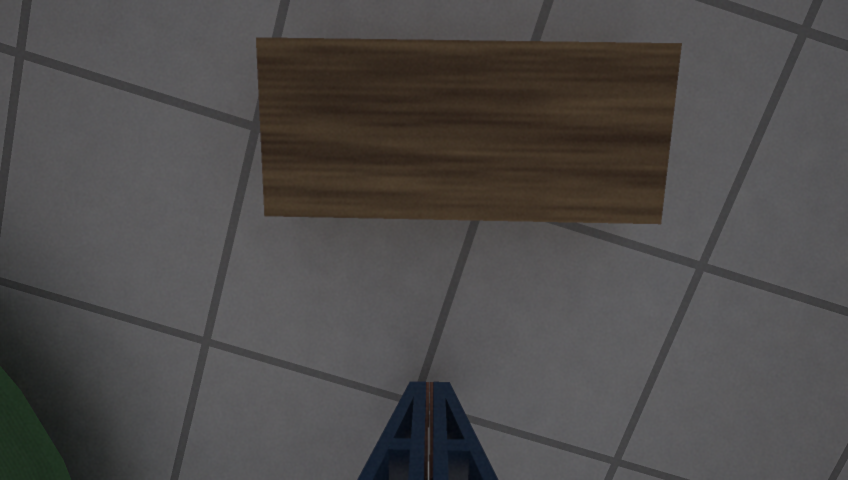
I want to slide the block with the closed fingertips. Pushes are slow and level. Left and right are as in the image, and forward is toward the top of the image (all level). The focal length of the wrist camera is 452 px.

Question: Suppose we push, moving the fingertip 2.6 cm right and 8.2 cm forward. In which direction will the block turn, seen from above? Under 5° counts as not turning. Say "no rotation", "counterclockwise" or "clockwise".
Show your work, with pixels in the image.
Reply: The push goes from (429, 396) to (554, 45).
In the image, it goes mostly up.
The center of mass is at (461, 135).
The push's line passes right of the center of mass.
Pushing up, right of the center of mass, turns it counterclockwise.
Answer: counterclockwise

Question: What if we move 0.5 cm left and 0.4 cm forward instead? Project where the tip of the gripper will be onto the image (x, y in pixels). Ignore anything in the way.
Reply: (409, 383)

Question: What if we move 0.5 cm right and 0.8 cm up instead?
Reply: (451, 414)

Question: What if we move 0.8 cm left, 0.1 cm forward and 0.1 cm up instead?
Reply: (396, 396)

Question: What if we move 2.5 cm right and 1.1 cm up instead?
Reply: (544, 424)
